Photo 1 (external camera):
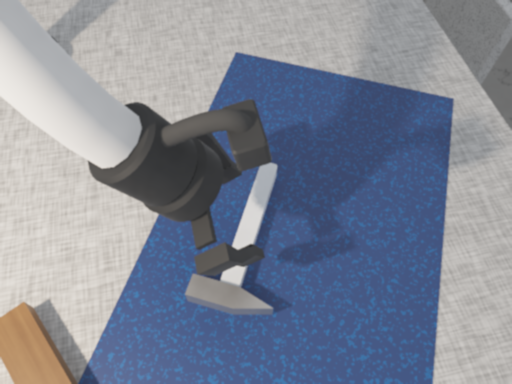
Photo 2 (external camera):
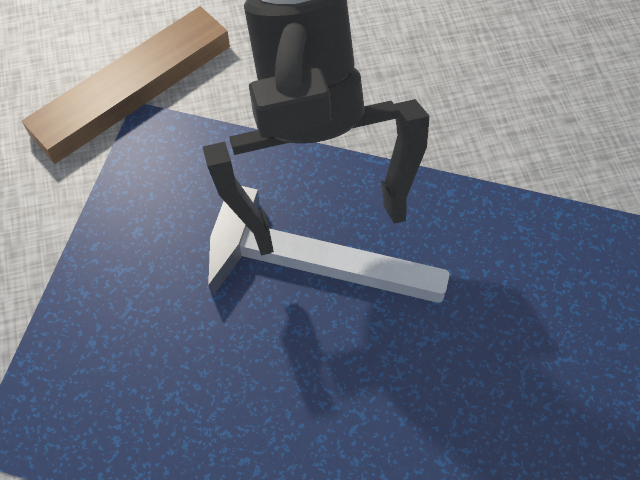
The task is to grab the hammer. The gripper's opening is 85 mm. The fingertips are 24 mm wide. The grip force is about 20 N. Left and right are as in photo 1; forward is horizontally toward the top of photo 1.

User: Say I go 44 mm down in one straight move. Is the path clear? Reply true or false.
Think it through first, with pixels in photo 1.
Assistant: Path of the gripper's tip: (242, 215) to (242, 233)
Height above the table: 43 mm to 0 mm
After 22 mm, a finger hits the hammer at (242, 268).
Answer: false
